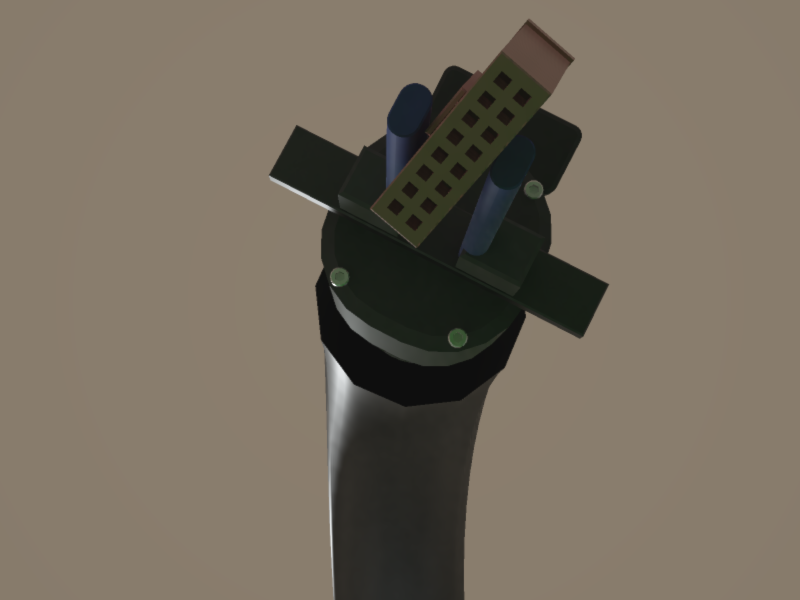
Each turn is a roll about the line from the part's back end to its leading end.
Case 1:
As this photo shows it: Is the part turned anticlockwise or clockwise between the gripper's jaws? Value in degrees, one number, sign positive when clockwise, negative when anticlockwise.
+14
